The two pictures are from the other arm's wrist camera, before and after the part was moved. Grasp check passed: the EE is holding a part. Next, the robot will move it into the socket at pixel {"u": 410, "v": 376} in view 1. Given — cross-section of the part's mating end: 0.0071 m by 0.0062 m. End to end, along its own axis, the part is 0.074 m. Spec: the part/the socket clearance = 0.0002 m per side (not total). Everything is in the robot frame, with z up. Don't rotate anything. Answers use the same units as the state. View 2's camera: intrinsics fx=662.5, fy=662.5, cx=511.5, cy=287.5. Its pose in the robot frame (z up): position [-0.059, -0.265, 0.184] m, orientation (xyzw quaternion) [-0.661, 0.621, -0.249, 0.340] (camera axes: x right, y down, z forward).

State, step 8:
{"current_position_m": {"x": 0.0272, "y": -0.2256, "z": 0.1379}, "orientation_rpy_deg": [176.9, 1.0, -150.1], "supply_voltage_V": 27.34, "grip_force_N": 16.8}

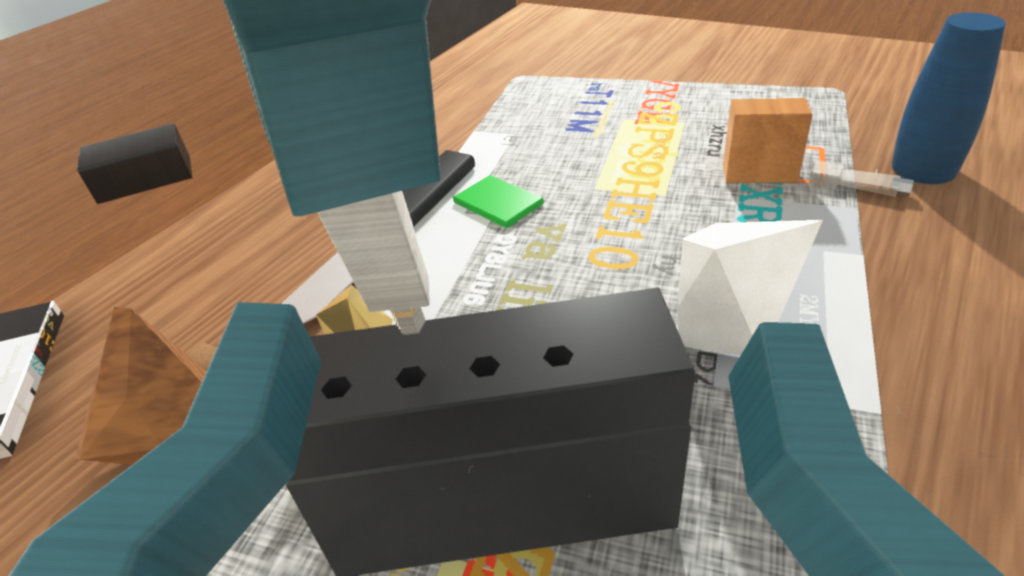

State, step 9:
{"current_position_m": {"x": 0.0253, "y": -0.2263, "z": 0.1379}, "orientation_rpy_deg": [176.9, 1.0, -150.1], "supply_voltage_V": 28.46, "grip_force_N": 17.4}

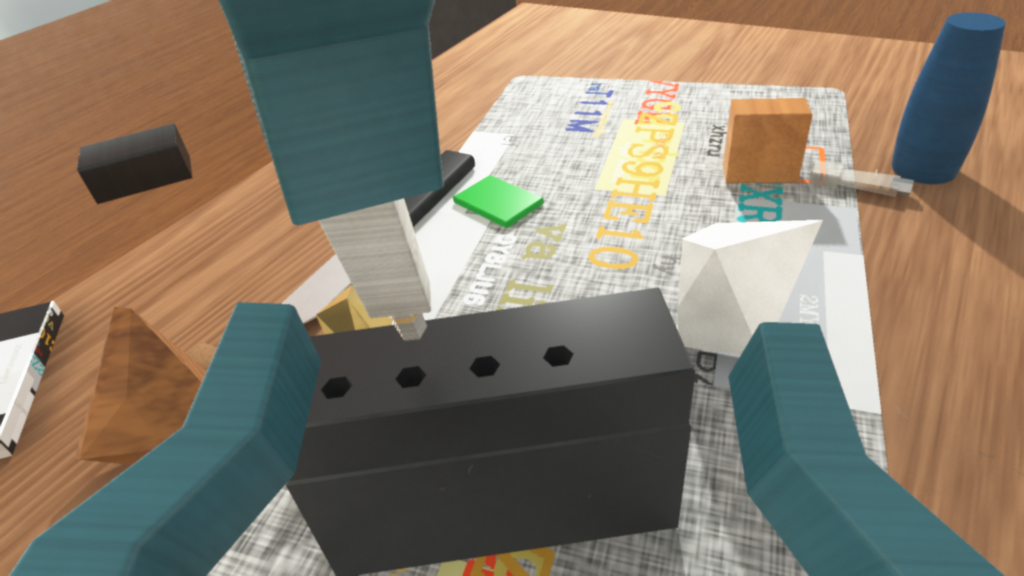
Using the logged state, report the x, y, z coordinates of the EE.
{"x": 0.0253, "y": -0.2263, "z": 0.1379}
